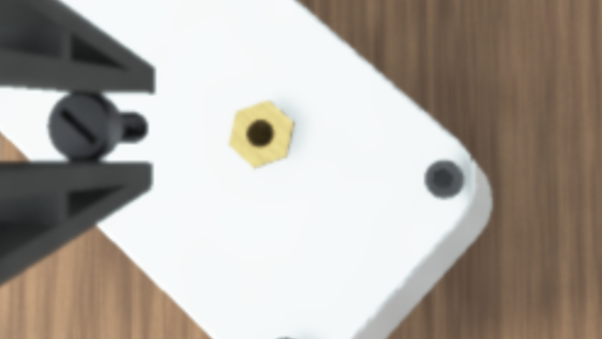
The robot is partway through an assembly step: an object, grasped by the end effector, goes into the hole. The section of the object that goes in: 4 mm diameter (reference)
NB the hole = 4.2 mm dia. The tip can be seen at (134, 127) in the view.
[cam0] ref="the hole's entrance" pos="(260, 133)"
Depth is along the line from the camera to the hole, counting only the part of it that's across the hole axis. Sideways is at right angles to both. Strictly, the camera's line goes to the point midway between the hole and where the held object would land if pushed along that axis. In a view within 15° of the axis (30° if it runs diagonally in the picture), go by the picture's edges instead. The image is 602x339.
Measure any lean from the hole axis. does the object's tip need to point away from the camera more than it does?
no
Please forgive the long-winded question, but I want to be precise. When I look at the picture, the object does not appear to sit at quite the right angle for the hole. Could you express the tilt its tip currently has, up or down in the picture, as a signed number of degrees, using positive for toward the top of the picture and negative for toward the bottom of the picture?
+7°
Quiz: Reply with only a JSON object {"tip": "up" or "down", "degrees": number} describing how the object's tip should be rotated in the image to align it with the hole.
{"tip": "down", "degrees": 7}
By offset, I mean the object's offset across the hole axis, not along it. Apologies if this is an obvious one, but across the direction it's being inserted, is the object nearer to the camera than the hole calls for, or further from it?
further
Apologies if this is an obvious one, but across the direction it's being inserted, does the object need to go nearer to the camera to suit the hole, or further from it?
nearer
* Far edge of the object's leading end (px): (120, 120)
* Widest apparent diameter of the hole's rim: 29 px
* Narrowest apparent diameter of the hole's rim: 27 px
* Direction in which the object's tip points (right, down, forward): [0.21, -0.01, 0.98]
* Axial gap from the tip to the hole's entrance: 37.5 mm
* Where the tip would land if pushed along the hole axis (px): (218, 166)
